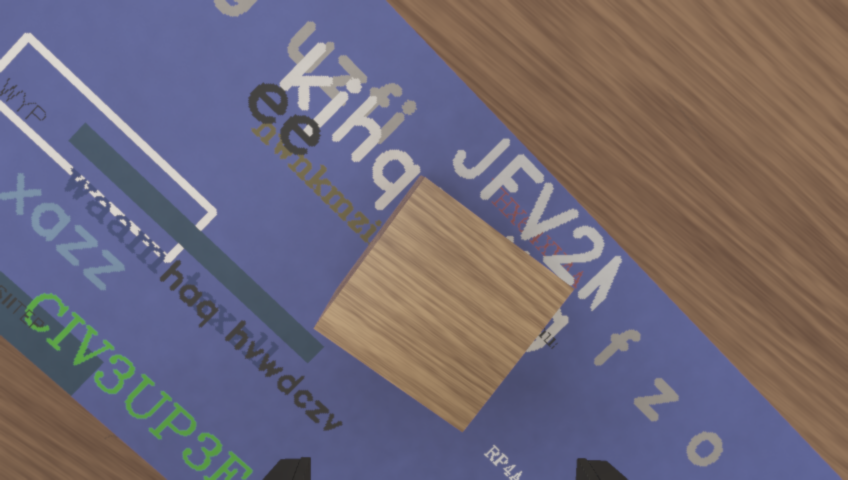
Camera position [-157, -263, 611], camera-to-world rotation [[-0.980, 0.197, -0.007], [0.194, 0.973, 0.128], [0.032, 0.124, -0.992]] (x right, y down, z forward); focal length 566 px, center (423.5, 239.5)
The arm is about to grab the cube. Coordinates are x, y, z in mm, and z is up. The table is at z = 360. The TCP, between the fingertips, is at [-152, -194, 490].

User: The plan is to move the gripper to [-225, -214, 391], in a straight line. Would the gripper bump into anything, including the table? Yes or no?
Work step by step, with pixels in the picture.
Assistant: Path of the gripper's tip: [444, 471] to [599, 256]
Height above the table: 130 mm to 31 mm
After 85 mm, a finger hits the cube at [473, 310].
Answer: Yes

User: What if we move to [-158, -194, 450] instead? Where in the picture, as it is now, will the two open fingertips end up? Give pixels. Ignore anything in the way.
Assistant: [355, 395] and [557, 396]
